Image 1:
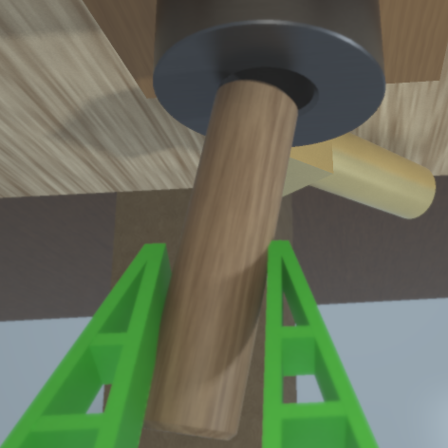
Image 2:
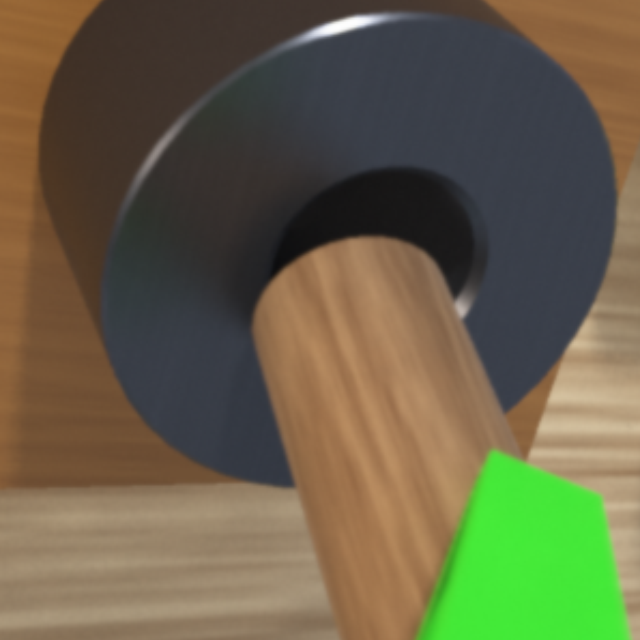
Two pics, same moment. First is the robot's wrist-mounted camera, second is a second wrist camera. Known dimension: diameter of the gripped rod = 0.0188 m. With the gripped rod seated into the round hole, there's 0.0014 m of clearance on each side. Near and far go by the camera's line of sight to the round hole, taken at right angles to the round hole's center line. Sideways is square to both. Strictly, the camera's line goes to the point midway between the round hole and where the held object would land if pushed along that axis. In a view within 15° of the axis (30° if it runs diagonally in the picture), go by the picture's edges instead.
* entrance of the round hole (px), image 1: [268, 96]
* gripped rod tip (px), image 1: [258, 100]
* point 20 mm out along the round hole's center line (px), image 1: [269, 174]
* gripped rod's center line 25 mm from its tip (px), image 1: [236, 200]
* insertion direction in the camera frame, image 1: [-0.05, -0.95, 0.29]
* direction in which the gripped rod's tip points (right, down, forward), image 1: [0.14, -0.93, 0.33]
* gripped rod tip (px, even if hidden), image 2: [348, 304]
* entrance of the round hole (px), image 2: [379, 273]
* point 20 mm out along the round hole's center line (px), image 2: [456, 378]
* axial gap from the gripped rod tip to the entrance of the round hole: 3.5 mm
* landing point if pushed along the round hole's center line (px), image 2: [336, 286]
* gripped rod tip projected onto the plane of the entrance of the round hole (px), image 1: [258, 87]
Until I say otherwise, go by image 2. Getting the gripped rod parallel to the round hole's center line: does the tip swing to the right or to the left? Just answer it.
left
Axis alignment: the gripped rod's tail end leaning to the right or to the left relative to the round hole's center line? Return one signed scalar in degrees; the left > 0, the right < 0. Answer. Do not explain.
9
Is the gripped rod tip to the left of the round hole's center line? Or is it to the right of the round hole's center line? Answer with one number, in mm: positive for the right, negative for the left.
-4.2
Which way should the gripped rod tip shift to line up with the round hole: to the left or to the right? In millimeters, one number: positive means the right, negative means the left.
4.2
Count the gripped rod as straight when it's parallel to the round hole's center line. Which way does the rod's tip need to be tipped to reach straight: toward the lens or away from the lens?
Away from the lens, by 6°.
